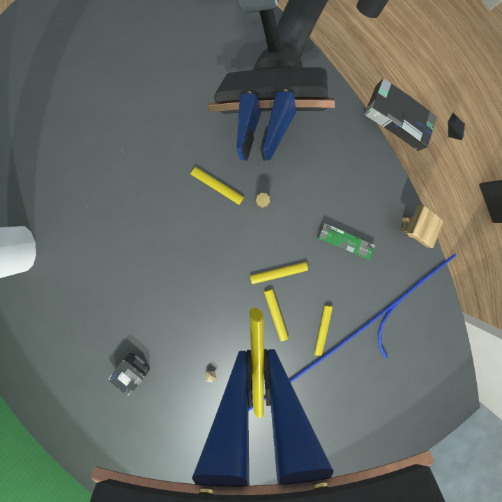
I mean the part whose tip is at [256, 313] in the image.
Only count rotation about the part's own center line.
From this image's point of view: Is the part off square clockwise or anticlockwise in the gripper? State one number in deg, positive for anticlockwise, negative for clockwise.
11
